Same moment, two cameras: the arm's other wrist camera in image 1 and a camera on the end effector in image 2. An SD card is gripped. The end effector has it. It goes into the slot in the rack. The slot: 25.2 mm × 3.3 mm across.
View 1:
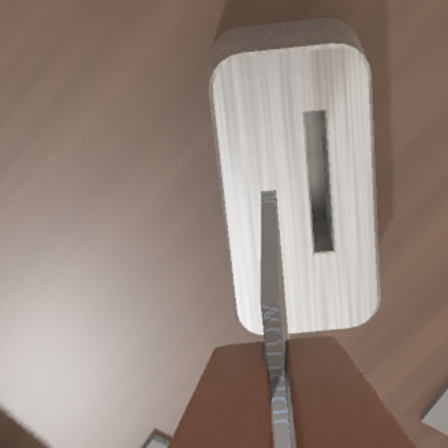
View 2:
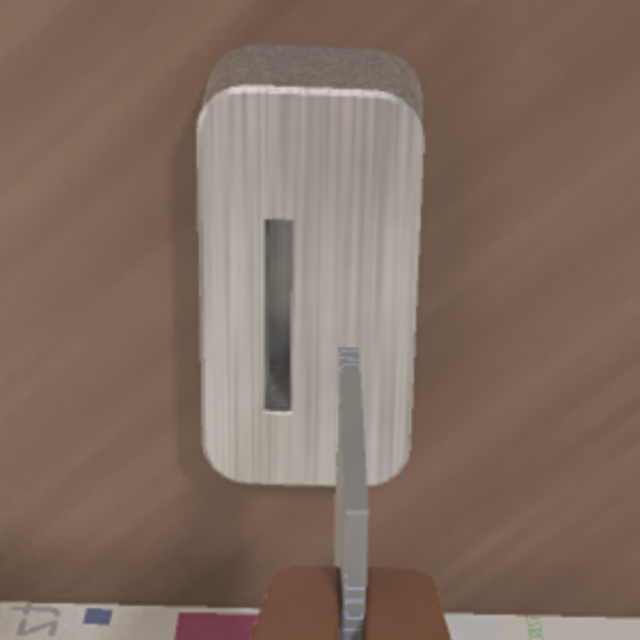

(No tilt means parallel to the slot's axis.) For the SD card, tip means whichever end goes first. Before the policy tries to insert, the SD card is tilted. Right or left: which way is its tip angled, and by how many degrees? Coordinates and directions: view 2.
Left, 2.3 degrees

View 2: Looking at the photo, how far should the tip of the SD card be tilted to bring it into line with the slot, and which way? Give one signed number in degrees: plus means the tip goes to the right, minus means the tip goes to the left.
2.3°

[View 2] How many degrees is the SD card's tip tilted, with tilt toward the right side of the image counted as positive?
-2.3°

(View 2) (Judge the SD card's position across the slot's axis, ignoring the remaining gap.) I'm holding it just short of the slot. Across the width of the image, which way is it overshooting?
To the right.

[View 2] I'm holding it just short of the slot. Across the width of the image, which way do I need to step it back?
To the left.

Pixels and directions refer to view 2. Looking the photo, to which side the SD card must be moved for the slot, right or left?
Left
